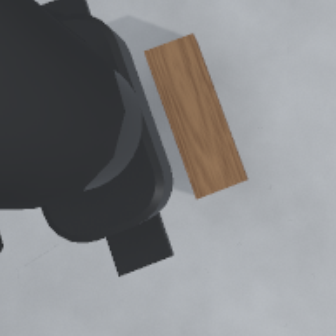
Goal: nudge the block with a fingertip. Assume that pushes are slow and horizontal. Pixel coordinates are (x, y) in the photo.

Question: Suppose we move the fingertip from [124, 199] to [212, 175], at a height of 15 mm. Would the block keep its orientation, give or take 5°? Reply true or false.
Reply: false
